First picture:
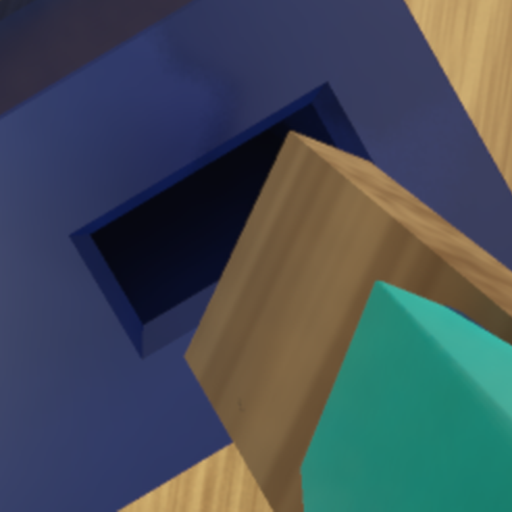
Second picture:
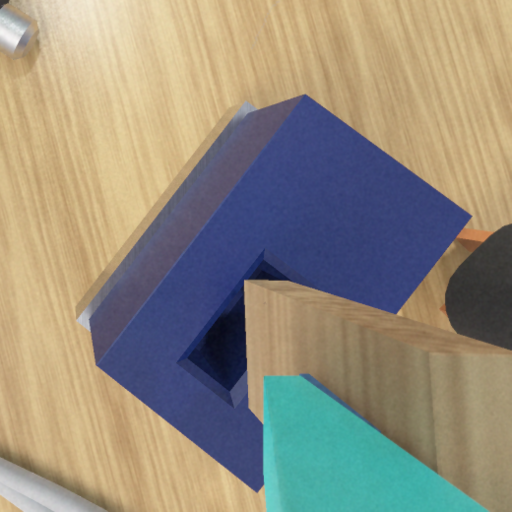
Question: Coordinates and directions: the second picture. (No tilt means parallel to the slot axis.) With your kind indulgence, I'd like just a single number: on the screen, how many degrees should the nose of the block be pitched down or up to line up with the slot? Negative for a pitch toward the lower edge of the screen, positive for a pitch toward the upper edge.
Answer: +5°
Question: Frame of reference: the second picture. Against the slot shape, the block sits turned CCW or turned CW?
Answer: CCW
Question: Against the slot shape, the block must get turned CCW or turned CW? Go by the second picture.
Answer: CW
